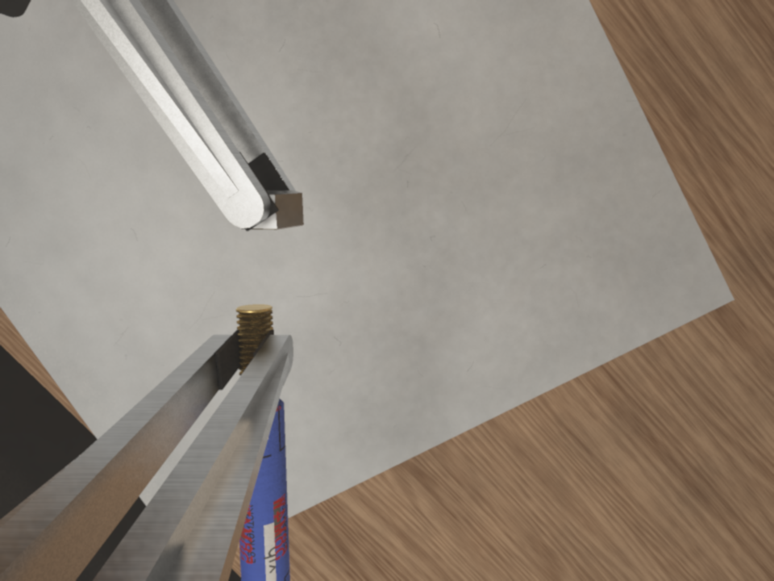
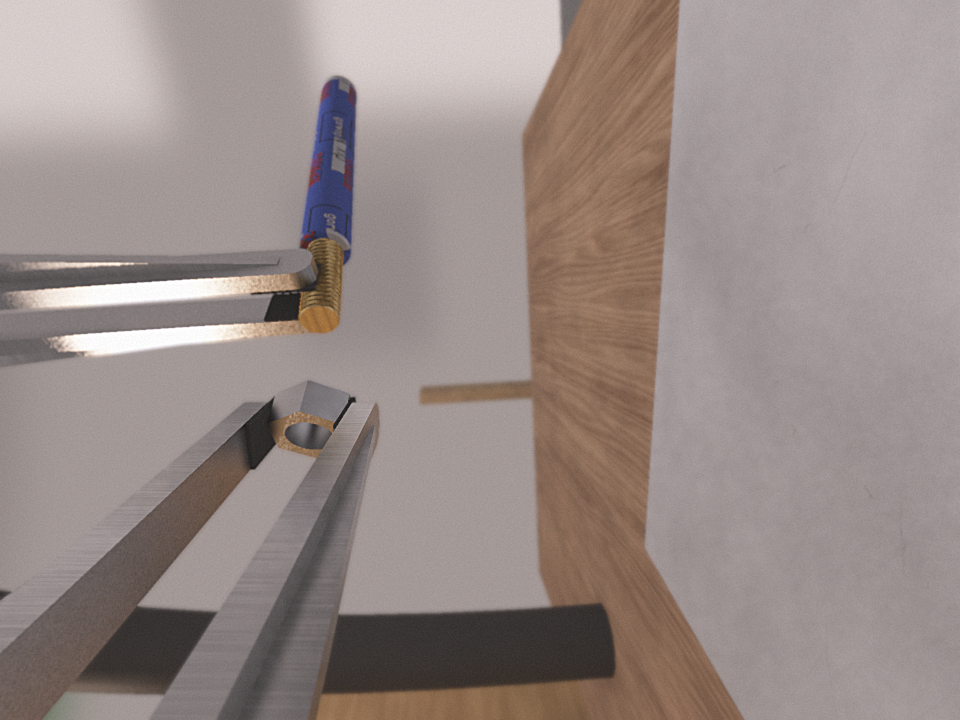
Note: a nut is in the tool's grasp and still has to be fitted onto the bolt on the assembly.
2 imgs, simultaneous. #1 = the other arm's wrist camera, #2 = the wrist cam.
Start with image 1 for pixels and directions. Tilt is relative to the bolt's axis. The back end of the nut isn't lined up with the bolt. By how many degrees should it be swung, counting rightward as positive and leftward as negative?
+2°
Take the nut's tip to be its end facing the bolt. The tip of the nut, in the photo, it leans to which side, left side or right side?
right
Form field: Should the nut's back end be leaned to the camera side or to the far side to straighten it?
The back end should be leaned 8° to the far side.
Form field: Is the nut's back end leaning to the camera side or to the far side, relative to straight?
The back end leans 8° to the camera side.
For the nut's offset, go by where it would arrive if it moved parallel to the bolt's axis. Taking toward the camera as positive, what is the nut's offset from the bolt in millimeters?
1.9 mm
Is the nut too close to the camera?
Yes.
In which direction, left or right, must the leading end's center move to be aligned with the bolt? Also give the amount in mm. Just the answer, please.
left, 4.8 mm
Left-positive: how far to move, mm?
4.8 mm
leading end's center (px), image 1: (269, 225)
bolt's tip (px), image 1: (254, 307)
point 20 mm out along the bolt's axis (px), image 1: (251, 233)
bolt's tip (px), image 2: (319, 320)
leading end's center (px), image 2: (317, 404)
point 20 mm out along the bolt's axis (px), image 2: (314, 382)
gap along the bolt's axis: 22.1 mm
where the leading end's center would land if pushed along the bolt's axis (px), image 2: (323, 335)
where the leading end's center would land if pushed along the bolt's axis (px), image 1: (272, 307)
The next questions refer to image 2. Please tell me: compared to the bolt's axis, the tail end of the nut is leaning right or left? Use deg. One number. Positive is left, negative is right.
8
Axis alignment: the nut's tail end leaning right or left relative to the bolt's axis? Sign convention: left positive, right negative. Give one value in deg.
8
